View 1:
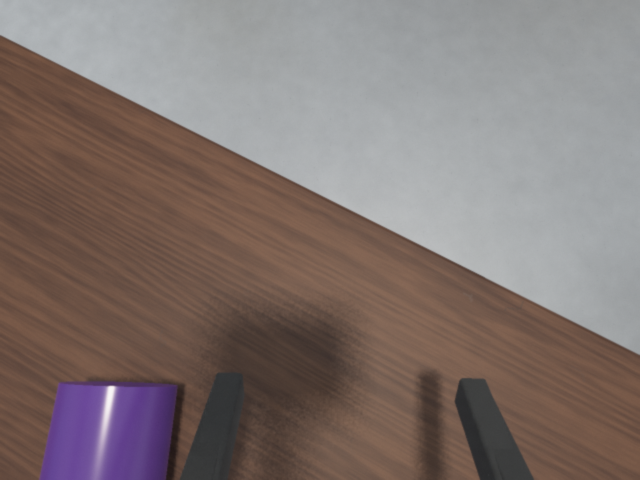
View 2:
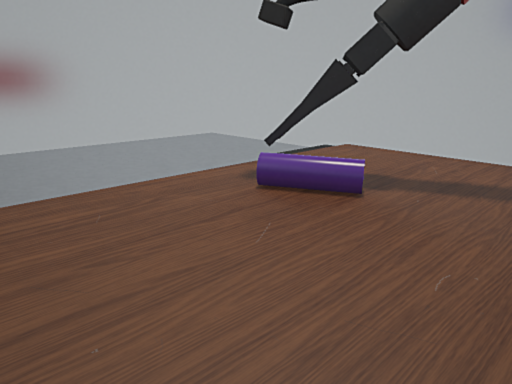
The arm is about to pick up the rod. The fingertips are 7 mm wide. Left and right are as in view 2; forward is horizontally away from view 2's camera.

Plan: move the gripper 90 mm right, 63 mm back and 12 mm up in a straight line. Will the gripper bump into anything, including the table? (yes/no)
no
